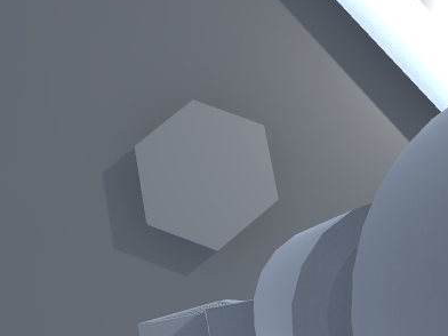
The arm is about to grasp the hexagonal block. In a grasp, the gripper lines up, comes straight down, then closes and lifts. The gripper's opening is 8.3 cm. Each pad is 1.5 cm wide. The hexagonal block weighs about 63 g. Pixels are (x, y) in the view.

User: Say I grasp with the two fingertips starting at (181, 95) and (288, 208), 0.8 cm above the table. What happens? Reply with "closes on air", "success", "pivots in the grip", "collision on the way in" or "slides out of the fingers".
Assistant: success
